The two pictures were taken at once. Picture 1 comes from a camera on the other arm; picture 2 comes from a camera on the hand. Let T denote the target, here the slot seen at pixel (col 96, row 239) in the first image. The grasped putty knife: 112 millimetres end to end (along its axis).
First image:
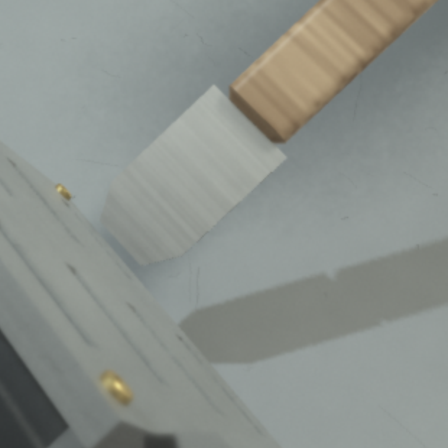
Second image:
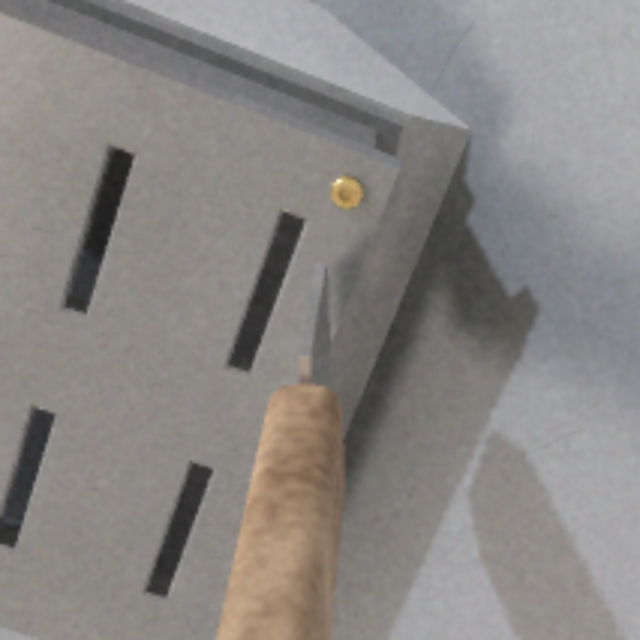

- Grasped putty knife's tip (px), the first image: (120, 243)
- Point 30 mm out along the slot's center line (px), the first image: (198, 141)
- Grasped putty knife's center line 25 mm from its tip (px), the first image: (202, 165)
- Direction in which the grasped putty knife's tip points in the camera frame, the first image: [-0.72, 0.69, 0.08]
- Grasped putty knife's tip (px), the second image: (327, 321)
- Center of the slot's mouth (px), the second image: (265, 295)
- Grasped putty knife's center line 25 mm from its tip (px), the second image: (315, 395)
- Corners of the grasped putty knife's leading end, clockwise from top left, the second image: (323, 274), (328, 274), (331, 365), (326, 365)
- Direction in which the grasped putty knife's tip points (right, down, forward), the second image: [0.00, -0.47, 0.88]
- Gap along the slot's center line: 0.2 cm
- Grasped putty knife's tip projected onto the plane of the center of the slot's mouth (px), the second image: (328, 315)
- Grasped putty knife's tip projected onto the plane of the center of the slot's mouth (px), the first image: (112, 250)
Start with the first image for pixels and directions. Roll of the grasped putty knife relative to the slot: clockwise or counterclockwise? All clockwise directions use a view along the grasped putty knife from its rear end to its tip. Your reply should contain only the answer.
Counterclockwise
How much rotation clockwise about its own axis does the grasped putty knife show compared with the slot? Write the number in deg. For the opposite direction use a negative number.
-21.5
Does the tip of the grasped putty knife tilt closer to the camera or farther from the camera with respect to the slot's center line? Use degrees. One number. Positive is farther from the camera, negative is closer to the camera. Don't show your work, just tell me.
-0.6
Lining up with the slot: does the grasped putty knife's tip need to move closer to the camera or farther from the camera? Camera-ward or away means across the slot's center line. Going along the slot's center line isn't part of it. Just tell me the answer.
Closer
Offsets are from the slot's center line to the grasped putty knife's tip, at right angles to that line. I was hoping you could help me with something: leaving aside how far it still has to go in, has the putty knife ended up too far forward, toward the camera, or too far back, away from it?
back
